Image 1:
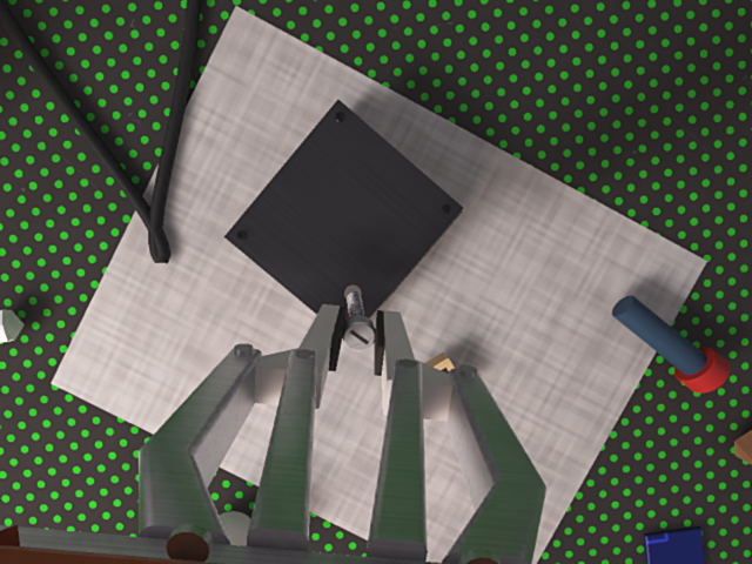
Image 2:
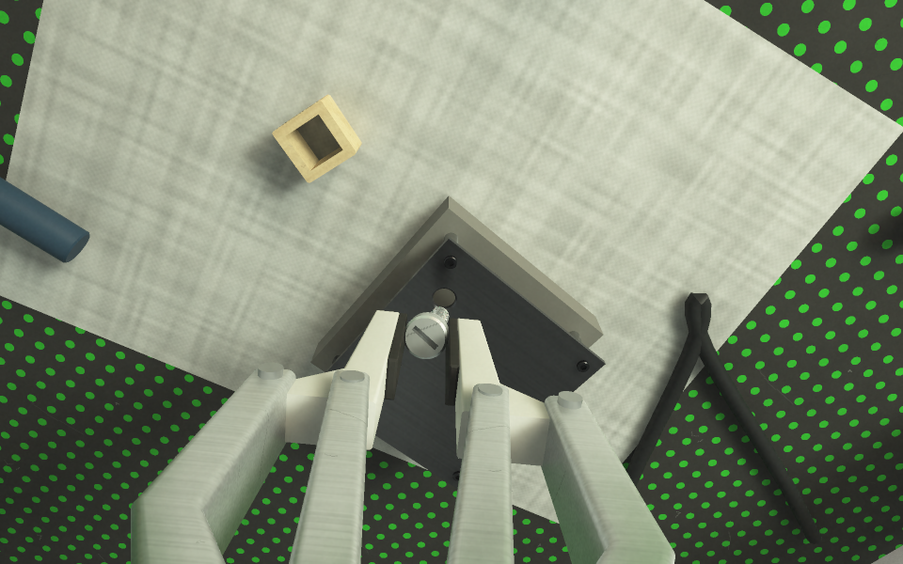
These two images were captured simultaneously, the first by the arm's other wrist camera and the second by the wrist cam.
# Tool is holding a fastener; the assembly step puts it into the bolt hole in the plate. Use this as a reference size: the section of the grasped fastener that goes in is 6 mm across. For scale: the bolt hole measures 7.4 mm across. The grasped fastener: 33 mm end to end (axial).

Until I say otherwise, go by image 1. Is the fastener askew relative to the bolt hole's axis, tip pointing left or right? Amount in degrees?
left, 5°

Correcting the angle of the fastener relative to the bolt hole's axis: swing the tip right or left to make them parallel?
right

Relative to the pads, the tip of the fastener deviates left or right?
left

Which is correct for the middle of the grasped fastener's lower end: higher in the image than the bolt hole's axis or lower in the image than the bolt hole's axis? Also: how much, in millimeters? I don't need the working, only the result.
lower, 0.5 mm

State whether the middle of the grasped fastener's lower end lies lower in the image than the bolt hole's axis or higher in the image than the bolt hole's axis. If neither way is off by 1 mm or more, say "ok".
ok

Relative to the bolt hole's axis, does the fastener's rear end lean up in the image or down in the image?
down

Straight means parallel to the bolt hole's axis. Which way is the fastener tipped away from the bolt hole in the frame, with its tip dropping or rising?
rising
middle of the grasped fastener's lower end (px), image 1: (354,297)
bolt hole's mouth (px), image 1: (352,293)
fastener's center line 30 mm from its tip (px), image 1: (359,333)
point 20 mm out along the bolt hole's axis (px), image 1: (350,298)
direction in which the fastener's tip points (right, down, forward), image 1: [-0.10, -0.38, 0.92]
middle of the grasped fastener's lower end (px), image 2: (439,316)
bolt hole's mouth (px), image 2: (444,299)
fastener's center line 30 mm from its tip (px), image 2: (426,335)
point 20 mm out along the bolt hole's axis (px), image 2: (442,330)
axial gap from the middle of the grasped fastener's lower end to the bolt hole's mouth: 12.3 mm
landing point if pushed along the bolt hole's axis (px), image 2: (440,298)
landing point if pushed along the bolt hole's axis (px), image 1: (355,294)

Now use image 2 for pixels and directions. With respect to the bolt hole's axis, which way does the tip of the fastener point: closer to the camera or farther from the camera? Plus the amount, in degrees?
farther, 19°

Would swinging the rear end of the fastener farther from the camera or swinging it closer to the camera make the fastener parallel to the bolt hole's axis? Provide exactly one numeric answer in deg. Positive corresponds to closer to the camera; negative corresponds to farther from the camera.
-19
